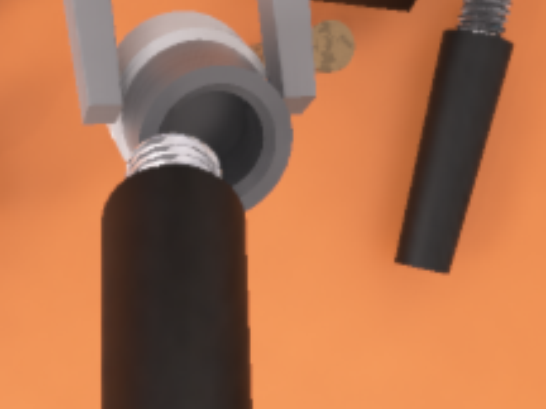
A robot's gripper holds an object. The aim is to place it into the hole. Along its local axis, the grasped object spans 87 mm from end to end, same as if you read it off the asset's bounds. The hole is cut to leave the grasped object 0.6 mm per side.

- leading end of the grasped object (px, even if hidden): (172, 172)
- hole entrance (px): (216, 145)
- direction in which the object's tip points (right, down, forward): [-0.03, -0.75, 0.67]
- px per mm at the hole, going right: 5.9
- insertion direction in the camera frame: [-0.23, -0.55, 0.80]
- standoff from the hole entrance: 3 mm
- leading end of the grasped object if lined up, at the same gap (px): (220, 151)
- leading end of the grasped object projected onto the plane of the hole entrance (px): (169, 166)
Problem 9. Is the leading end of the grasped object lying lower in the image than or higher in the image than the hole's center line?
lower
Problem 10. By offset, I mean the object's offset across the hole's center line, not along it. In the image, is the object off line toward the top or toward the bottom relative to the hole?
Toward the bottom
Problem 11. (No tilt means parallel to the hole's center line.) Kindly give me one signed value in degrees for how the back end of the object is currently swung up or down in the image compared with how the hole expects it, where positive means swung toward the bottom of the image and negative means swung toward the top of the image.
+13.7°
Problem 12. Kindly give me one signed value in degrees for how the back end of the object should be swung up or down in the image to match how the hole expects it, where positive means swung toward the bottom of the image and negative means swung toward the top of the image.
-13.7°
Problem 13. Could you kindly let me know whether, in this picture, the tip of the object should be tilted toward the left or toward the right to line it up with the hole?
The tip should be tilted toward the left.
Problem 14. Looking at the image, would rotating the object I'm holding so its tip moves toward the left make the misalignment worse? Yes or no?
No
